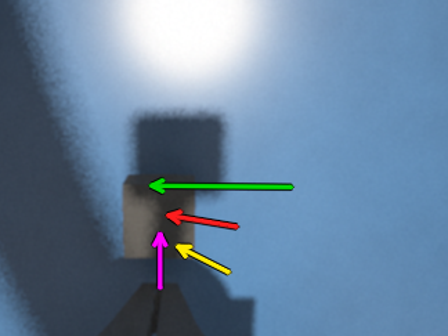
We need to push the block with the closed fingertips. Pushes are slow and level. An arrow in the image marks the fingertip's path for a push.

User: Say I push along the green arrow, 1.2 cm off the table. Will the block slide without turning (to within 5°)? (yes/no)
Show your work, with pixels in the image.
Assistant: The push goes from (291, 187) to (151, 185).
In the image, it goes mostly left.
The center of mass is at (160, 214). Projected to the push's height, it's at (159, 218).
The push's line passes above the center of mass.
Pushing left, above the center of mass, turns it counterclockwise.
Answer: no
